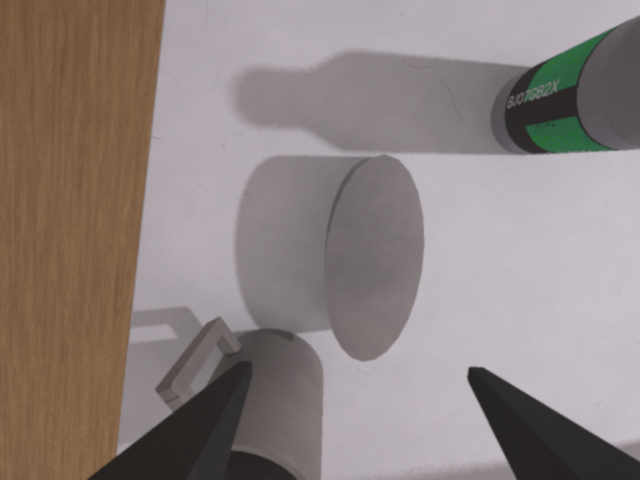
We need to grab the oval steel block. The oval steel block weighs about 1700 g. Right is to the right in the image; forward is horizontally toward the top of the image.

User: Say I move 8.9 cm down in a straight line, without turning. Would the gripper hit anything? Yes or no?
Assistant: Yes
